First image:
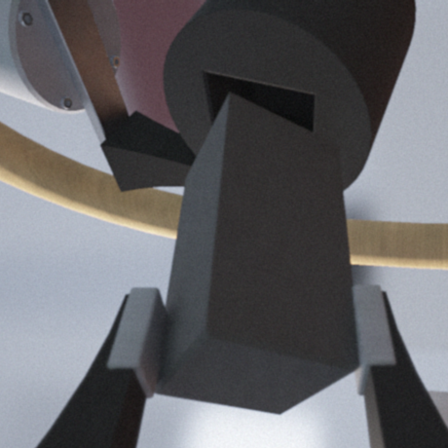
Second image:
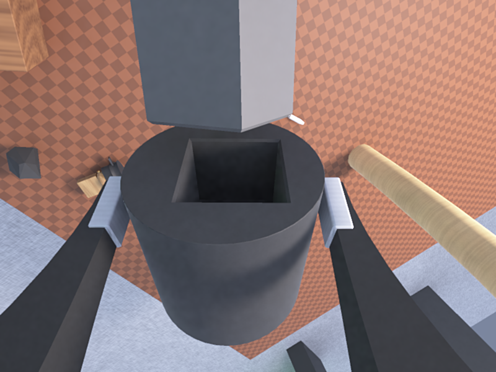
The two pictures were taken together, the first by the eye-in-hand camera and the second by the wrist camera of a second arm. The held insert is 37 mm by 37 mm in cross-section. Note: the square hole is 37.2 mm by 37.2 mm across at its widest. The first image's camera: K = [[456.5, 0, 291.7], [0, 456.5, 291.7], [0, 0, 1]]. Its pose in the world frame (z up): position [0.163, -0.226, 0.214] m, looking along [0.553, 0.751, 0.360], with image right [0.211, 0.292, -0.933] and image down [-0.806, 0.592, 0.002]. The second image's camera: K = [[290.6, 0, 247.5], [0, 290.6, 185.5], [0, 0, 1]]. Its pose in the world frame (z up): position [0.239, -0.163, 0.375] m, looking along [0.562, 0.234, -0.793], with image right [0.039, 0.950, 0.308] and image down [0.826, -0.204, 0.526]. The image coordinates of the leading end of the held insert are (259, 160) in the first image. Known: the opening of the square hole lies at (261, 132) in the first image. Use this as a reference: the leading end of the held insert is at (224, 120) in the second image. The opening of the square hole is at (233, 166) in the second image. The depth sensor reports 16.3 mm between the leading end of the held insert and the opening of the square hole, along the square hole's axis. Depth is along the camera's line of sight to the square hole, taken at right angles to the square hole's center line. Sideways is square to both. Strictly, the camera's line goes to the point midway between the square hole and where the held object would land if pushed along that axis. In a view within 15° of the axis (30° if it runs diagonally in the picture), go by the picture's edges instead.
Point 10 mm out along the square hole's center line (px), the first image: (251, 151)

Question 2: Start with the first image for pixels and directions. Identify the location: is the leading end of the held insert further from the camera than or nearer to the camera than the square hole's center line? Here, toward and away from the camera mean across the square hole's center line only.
Nearer

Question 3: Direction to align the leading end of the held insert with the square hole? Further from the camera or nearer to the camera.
Further

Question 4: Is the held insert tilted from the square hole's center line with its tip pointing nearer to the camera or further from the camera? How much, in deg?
10° further

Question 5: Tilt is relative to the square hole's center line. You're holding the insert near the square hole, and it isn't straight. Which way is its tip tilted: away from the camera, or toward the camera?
away
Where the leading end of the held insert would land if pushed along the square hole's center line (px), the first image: (276, 128)
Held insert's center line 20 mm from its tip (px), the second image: (221, 58)

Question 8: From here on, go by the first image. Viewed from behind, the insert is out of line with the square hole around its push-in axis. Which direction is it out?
Clockwise

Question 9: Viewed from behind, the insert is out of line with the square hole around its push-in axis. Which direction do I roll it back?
Counterclockwise

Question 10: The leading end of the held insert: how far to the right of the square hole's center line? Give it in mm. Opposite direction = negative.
3.8

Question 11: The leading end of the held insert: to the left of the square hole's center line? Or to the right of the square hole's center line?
Right
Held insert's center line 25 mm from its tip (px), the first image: (257, 217)
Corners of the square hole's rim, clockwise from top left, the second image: (191, 139), (278, 140), (287, 200), (174, 200)
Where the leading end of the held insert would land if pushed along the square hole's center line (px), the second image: (226, 157)
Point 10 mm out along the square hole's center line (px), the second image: (232, 143)
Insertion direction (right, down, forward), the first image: [0.33, -0.80, 0.50]

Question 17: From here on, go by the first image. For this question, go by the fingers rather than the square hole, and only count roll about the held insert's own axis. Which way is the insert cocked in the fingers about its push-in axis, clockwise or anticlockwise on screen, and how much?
clockwise, 30°

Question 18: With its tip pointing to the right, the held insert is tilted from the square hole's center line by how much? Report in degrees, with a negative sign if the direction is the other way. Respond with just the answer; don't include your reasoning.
-17

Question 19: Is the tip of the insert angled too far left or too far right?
Too far left
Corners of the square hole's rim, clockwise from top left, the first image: (204, 73), (313, 96), (310, 183), (220, 161)

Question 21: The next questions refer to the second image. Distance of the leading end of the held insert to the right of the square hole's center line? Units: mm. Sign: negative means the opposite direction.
-2.6
